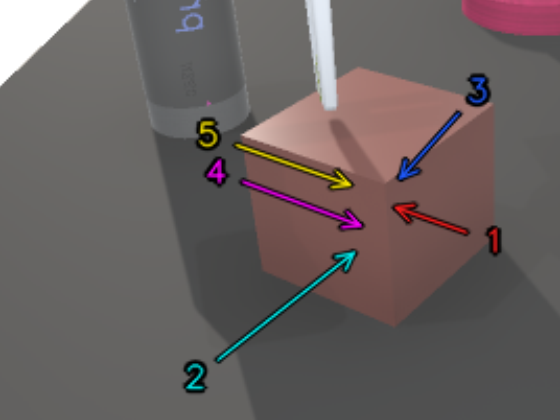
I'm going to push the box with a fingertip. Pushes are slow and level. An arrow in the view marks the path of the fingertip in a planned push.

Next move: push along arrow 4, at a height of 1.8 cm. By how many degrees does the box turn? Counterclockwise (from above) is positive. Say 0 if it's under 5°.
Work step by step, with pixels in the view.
The push goes from (242, 181) to (360, 225).
In the view, it goes mostly right.
The center of mass is at (375, 189). Projected to the push's height, it's at (377, 211).
The push's line passes below the center of mass.
Pushing right, below the center of mass, turns it counterclockwise.
Answer: 34
